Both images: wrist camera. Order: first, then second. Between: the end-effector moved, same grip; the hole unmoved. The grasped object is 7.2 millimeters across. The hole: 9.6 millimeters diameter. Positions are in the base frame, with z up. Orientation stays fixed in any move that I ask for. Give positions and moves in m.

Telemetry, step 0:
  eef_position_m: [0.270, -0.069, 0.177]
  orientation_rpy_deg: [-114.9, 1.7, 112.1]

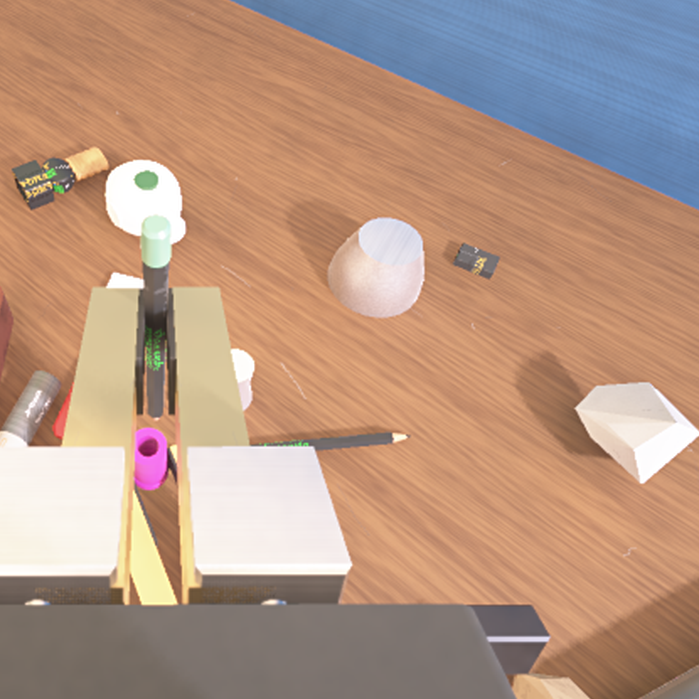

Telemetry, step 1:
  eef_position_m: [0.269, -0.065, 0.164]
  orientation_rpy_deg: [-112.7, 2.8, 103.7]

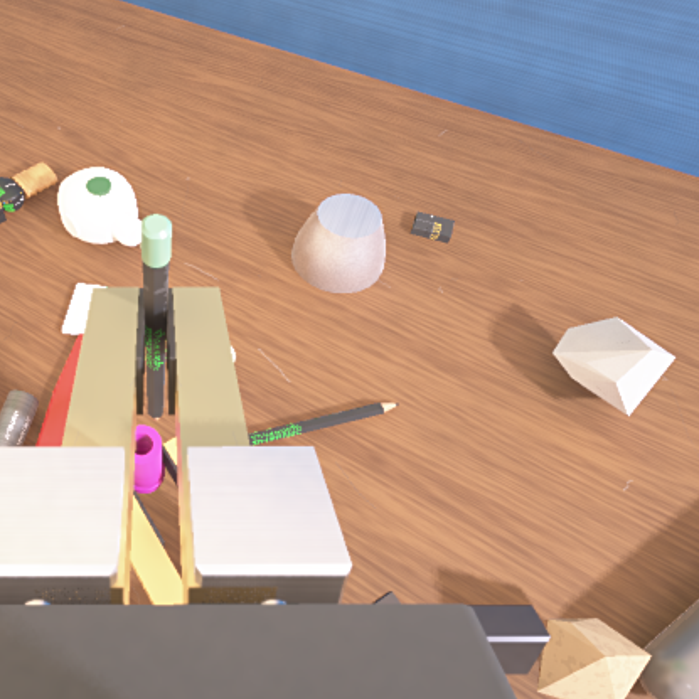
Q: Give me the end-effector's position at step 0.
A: [0.270, -0.069, 0.177]
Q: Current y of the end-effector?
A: -0.065
